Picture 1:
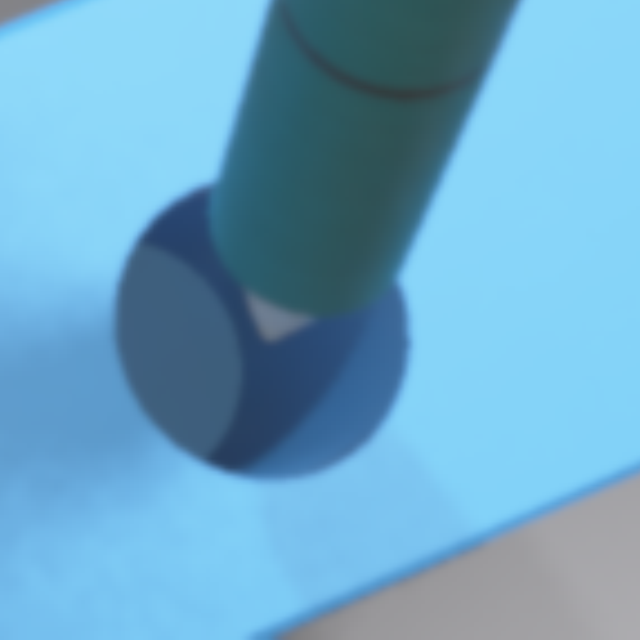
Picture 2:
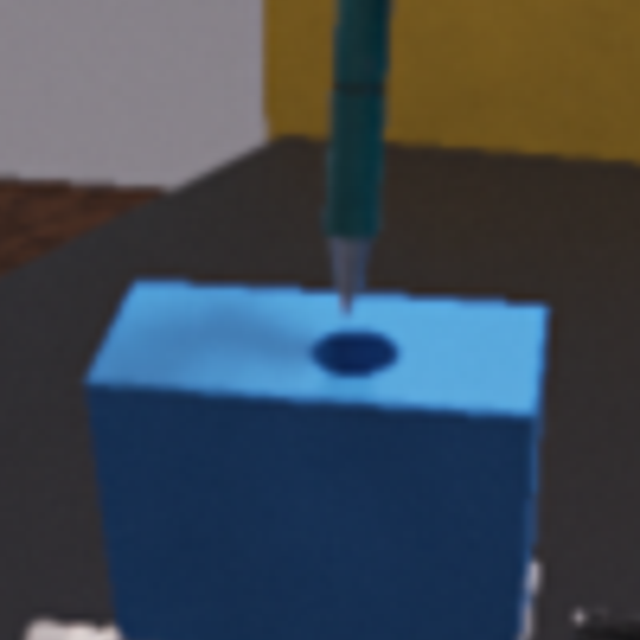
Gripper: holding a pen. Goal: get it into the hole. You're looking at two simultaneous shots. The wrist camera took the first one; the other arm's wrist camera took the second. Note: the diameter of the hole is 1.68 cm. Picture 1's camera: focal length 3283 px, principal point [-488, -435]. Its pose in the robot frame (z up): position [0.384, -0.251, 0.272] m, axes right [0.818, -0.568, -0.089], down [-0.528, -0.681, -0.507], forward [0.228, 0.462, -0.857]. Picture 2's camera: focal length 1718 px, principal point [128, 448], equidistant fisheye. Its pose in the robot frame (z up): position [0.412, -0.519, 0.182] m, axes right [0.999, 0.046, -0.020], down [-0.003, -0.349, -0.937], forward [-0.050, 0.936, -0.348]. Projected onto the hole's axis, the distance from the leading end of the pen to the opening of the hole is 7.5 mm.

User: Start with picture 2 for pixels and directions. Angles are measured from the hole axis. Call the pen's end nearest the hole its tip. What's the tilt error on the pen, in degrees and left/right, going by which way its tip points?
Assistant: 5° left

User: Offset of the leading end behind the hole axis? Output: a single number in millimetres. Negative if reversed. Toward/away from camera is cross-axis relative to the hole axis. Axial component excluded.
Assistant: 0.1

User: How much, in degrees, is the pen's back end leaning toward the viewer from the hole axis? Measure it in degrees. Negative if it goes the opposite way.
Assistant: -17

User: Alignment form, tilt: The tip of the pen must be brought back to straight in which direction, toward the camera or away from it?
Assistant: The tip must be brought back 17° away from the camera.

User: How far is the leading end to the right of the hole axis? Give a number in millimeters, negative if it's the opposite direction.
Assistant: -1.5

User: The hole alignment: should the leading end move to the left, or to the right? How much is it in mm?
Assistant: 1.5 mm right
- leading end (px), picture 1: [270, 331]
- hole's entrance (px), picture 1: [261, 326]
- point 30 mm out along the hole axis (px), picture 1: [407, 288]
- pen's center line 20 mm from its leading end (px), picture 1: [322, 187]
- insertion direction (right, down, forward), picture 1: [-0.01, 0.28, 0.96]
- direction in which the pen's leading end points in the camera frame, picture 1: [0.06, 0.55, 0.83]
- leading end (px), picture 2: [345, 317]
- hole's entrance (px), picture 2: [355, 352]
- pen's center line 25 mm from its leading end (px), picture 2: [354, 181]
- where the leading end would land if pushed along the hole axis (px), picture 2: [346, 352]
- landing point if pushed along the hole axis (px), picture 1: [238, 339]

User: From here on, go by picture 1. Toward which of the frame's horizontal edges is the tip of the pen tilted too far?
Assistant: Toward the bottom edge

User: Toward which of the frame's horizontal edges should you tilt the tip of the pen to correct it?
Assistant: Toward the top edge
